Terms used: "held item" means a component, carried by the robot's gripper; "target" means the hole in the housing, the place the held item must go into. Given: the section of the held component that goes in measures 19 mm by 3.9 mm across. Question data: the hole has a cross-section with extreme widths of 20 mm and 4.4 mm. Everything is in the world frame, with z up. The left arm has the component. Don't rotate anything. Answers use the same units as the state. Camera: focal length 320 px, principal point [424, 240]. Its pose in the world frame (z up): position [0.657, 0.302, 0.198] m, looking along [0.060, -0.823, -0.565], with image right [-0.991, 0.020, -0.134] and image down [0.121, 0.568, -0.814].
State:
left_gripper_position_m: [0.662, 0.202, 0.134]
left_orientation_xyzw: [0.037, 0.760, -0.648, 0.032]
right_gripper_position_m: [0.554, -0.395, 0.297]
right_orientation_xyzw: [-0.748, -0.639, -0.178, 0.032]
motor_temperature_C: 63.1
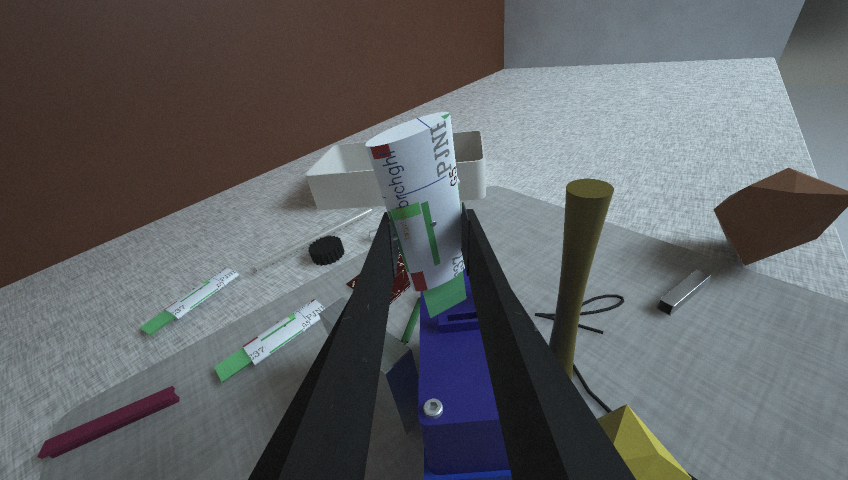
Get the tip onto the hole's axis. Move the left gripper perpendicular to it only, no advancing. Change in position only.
[-0.006, 0.000, 0.000]
